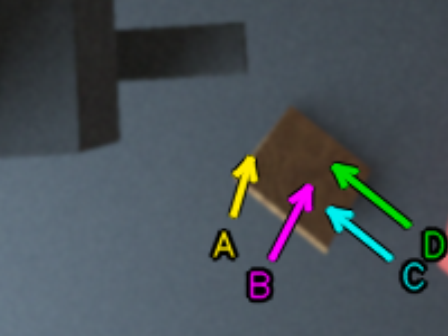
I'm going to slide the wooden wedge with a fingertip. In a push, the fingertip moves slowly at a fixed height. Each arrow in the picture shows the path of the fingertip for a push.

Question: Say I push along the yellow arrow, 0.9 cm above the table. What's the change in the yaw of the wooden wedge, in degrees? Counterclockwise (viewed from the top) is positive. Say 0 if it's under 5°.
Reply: -34
